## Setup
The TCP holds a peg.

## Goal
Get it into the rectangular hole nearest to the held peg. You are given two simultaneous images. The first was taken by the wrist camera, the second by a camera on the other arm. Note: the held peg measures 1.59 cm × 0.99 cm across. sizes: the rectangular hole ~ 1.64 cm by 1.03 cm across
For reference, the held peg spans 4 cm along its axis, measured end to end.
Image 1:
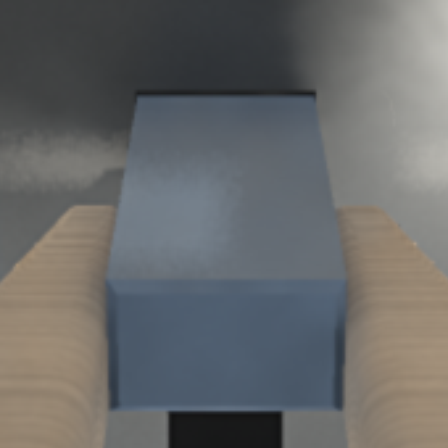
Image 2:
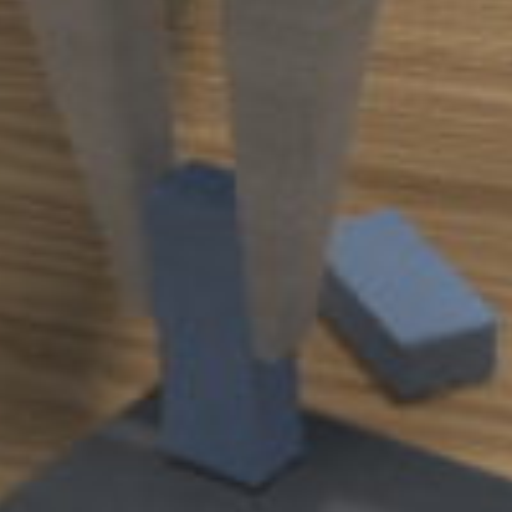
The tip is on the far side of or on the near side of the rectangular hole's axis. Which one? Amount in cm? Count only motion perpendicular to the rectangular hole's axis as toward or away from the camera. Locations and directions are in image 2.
0.0 cm
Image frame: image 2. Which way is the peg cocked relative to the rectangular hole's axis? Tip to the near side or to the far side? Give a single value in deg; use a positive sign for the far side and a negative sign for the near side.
-1
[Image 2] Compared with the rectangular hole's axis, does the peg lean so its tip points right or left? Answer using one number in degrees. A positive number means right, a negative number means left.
-1
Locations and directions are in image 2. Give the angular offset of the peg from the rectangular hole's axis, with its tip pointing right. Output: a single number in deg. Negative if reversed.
-1
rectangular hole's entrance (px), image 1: (225, 144)
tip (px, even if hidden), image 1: (226, 144)
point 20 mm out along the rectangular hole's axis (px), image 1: (225, 235)
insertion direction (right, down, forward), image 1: [-0.01, -0.34, 0.94]
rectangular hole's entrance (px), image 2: (233, 459)
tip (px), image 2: (234, 458)
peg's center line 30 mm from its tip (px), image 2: (220, 256)
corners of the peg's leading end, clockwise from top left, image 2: (174, 457), (211, 429), (294, 459), (256, 488)
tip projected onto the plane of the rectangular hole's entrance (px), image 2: (234, 459)
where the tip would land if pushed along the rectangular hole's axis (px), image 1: (226, 144)
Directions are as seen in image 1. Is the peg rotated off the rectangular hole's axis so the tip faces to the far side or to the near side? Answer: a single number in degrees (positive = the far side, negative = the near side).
1
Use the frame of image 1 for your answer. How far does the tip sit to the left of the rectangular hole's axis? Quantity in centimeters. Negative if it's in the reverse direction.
0.0
